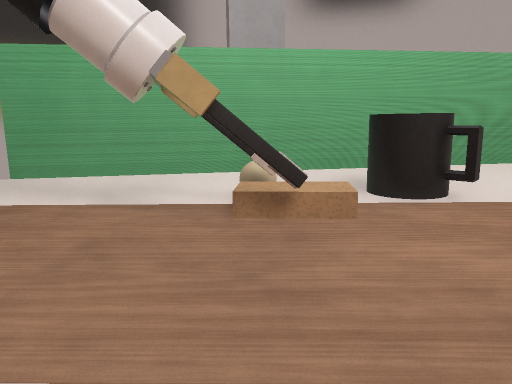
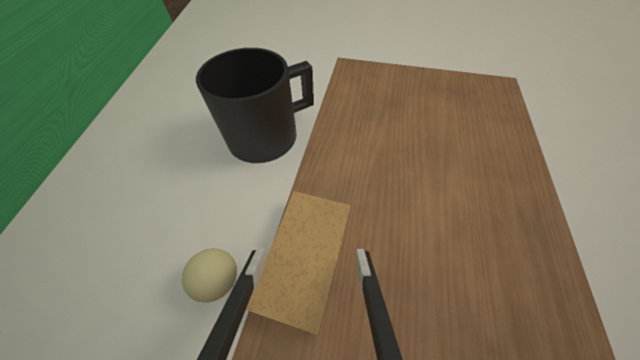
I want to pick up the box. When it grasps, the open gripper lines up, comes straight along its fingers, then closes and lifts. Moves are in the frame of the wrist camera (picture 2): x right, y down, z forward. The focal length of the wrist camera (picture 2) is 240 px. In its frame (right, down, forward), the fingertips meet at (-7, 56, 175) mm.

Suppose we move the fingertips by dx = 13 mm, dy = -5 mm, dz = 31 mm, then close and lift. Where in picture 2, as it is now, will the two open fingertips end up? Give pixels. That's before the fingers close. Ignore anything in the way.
(288, 239) and (365, 240)

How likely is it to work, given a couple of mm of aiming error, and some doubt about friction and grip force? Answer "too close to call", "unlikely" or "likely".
unlikely
